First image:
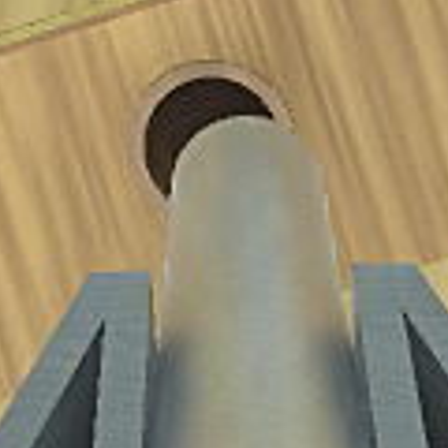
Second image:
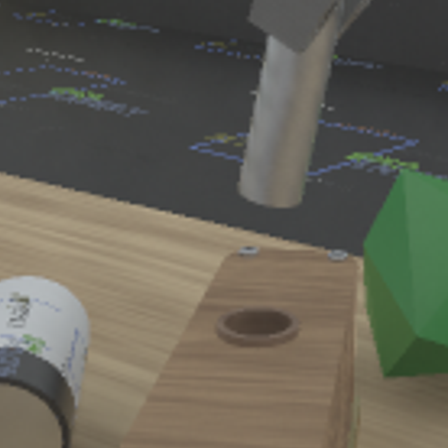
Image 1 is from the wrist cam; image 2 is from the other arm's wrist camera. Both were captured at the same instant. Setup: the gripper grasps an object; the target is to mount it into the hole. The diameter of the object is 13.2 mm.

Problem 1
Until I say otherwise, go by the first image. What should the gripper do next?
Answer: Swing the object's tail end 10.9° up in the image, pivoting on its leading end. Shift the object 3.6 mm left. Then slide it straight in.
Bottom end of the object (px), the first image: (247, 190)
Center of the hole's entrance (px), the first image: (211, 146)
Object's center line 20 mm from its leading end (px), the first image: (251, 281)
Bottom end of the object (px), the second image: (269, 194)
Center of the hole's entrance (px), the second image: (258, 322)
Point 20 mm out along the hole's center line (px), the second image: (259, 231)
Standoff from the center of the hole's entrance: 26.9 mm
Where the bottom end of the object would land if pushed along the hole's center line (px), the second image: (267, 316)
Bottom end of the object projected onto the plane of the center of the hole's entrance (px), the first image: (246, 150)

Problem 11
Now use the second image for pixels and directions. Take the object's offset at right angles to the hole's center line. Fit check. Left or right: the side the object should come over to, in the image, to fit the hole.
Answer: Left
